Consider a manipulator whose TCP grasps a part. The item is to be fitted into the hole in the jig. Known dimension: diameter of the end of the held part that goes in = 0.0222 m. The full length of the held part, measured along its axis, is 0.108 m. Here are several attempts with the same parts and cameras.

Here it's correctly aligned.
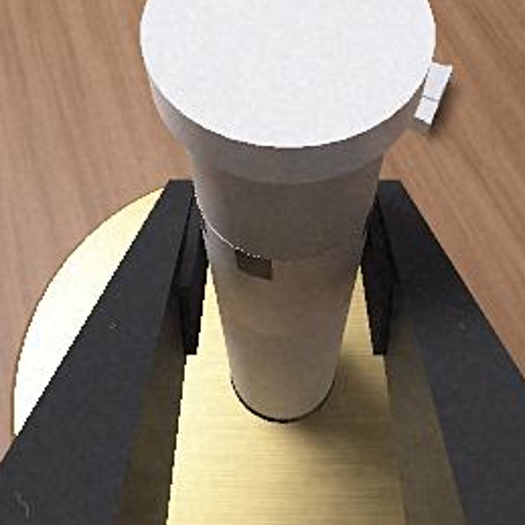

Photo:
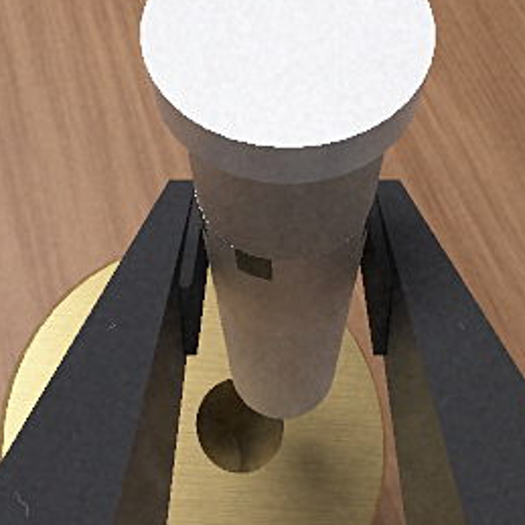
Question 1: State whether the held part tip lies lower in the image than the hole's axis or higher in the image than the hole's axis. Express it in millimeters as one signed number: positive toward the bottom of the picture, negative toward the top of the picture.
-3.4
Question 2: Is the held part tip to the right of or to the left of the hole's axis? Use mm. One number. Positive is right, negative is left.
-0.5
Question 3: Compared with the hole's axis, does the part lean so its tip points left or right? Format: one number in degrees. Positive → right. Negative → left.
16
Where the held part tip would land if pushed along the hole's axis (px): [238, 409]

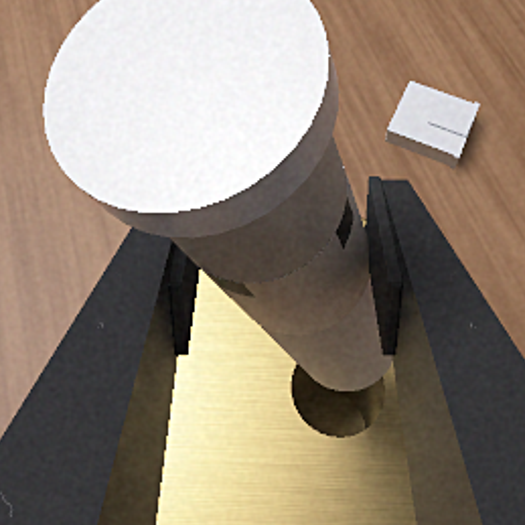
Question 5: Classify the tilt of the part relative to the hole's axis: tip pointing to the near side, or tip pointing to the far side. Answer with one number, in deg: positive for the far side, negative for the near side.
9
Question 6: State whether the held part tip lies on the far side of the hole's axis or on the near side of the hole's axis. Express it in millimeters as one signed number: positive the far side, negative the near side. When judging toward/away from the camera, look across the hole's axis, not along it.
3.3
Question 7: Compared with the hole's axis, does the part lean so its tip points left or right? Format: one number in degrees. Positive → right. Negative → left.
10
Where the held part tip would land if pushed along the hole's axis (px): [338, 372]

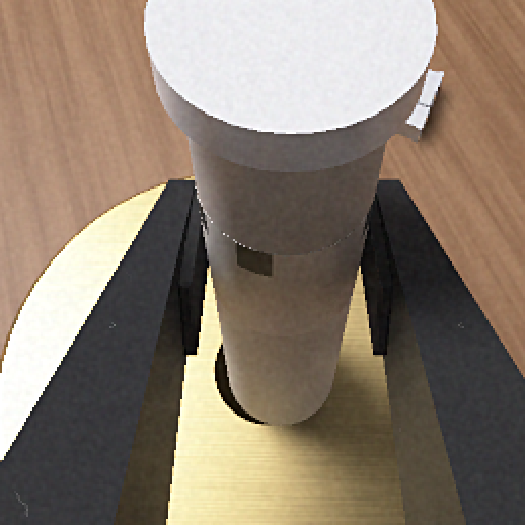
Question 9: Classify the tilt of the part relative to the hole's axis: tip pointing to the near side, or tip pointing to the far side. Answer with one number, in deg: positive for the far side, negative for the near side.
0
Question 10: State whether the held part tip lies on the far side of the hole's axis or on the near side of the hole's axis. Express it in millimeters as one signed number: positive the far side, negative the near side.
-0.9
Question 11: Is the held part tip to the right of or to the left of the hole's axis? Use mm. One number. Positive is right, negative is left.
2.8
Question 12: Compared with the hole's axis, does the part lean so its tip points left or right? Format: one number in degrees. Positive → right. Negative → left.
0
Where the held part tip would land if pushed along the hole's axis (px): [281, 372]

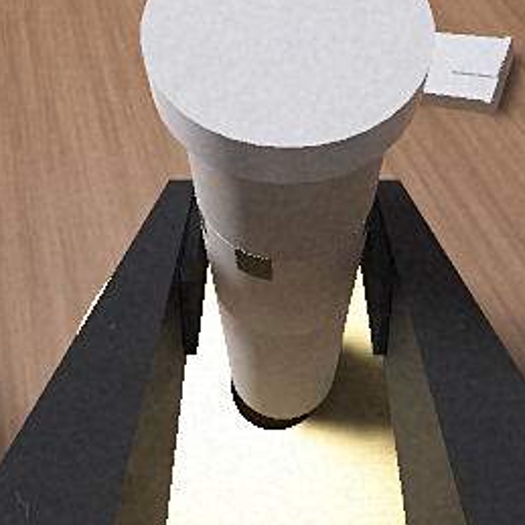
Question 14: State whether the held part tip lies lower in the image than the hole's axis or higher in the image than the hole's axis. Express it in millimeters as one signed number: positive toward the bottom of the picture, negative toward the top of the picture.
-0.8
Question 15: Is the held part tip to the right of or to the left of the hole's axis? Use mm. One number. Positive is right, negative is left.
2.4
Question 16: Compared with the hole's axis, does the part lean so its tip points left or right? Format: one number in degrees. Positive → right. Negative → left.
-21
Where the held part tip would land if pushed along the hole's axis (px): [288, 369]

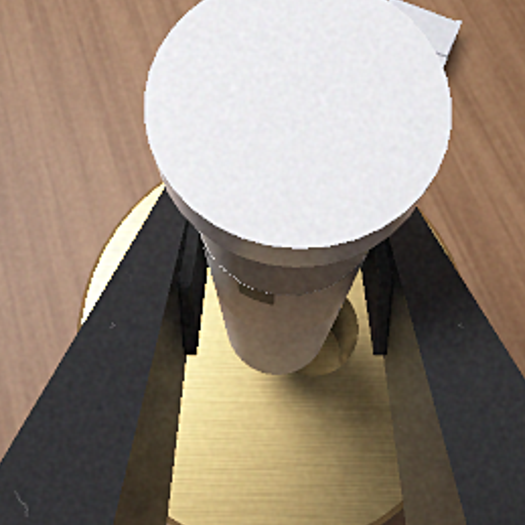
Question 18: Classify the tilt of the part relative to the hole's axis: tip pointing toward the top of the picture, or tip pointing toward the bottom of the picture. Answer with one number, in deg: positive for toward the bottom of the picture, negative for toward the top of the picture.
0
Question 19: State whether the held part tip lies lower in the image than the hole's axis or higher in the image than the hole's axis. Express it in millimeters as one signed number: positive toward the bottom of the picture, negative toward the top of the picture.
2.4
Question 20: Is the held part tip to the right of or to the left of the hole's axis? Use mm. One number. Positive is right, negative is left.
-9.1
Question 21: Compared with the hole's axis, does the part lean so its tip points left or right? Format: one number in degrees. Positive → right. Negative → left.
0
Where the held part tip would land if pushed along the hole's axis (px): [275, 337]

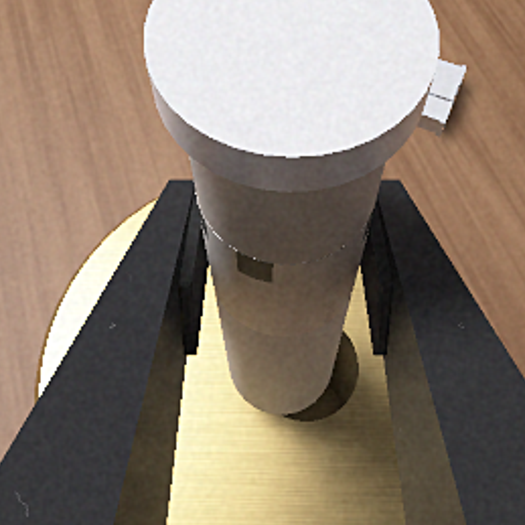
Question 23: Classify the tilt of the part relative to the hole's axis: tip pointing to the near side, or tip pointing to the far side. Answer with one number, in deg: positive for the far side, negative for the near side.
1
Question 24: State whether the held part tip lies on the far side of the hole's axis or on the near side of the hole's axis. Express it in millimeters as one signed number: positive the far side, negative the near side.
0.1
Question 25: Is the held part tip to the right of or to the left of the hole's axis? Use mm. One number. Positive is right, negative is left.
-5.4
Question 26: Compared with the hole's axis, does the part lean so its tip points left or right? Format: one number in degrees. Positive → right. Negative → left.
0
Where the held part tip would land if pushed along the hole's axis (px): [280, 362]
